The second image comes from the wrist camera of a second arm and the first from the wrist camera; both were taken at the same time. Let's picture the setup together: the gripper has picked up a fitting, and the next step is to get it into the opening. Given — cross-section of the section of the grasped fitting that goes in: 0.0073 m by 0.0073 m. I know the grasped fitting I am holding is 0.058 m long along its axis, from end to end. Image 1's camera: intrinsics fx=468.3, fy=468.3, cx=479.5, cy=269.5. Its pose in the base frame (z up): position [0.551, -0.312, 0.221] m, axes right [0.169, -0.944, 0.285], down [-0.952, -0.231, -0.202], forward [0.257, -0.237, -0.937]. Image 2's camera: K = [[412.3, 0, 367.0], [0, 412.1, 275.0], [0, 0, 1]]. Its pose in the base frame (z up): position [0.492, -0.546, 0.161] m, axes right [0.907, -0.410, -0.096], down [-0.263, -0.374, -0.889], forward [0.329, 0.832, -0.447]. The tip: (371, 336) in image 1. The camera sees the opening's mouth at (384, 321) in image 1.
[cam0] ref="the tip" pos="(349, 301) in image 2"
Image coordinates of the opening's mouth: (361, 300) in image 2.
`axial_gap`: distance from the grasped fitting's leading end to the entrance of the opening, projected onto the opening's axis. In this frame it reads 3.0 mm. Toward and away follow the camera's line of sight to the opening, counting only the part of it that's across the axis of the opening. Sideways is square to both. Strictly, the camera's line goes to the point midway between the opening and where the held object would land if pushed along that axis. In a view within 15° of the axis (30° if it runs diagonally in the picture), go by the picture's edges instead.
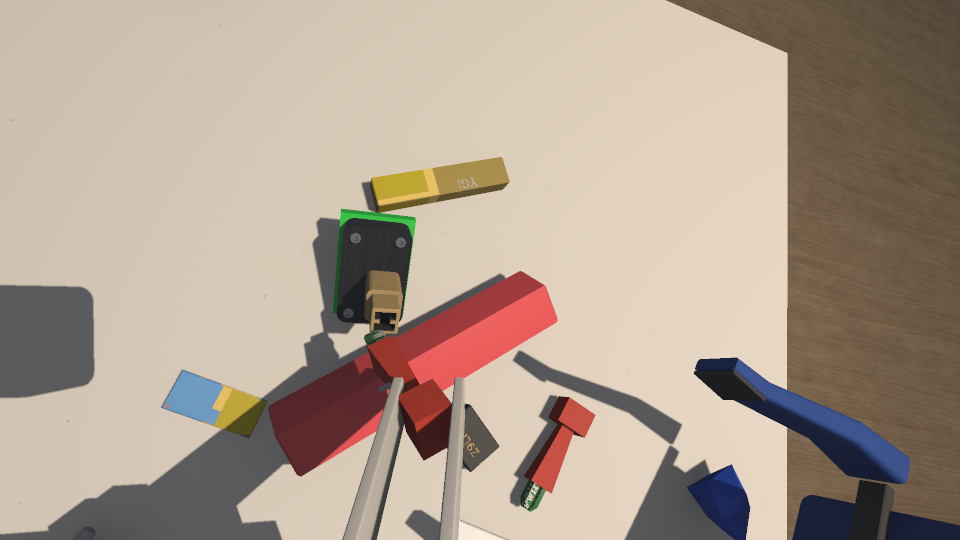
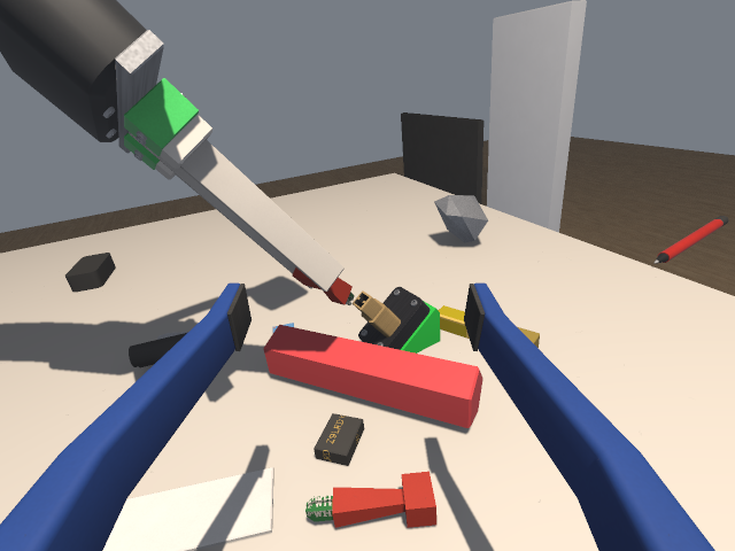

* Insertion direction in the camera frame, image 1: [-0.22, -0.39, 0.89]
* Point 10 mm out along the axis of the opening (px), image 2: (352, 291)
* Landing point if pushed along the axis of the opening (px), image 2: (352, 303)
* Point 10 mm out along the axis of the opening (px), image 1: (385, 334)
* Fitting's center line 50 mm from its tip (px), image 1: (425, 415)
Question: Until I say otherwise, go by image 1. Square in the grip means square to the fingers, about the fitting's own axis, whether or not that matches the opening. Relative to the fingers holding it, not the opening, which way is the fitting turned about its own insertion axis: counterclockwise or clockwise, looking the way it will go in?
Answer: Counterclockwise
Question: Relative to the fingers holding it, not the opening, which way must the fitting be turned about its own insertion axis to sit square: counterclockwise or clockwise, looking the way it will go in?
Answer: Clockwise
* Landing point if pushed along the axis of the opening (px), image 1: (371, 332)
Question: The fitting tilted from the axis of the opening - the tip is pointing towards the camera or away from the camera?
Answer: Towards
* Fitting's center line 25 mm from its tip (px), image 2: (333, 286)
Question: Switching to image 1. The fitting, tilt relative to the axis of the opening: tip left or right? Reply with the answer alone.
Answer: Left
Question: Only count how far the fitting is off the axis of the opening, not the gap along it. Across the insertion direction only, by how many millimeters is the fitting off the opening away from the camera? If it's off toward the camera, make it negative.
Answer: +4.5 mm
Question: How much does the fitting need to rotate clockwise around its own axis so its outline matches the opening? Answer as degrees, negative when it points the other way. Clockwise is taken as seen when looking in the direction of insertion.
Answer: 18.9
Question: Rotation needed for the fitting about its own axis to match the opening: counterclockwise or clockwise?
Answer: Clockwise
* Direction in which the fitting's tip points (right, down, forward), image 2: [0.35, 0.40, 0.85]
